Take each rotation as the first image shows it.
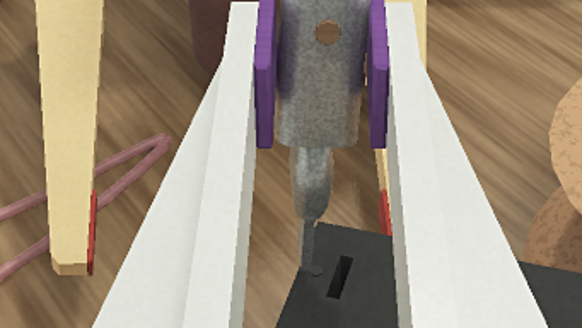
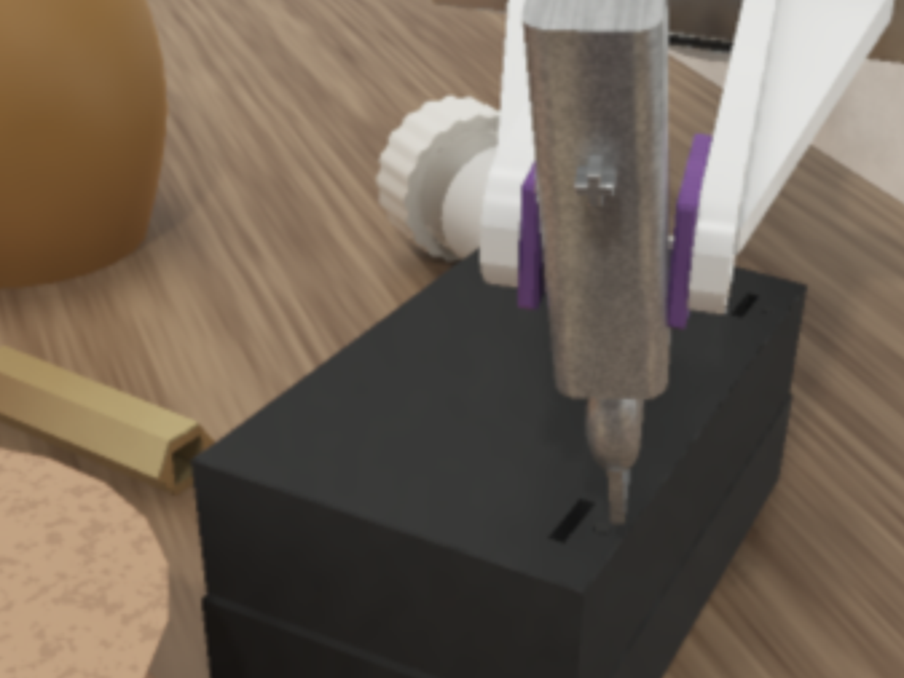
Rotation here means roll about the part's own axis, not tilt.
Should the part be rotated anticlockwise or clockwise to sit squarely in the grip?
Clockwise

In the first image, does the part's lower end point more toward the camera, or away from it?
Away
